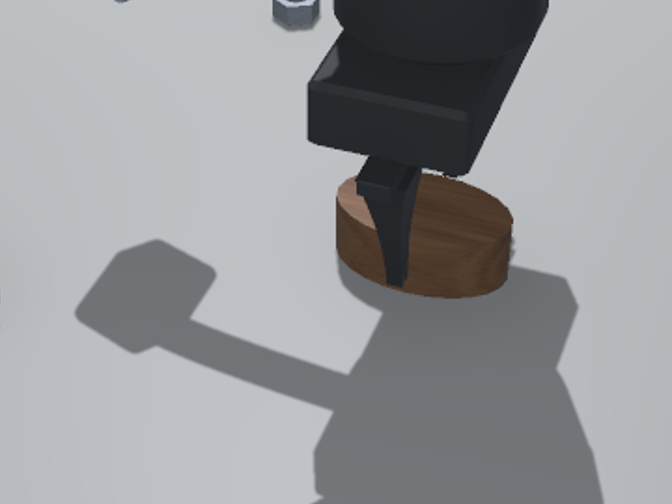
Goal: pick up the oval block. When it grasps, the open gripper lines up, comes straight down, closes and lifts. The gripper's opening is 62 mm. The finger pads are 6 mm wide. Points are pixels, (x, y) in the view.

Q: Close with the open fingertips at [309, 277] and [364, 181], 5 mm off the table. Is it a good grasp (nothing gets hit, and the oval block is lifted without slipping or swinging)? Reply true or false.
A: false
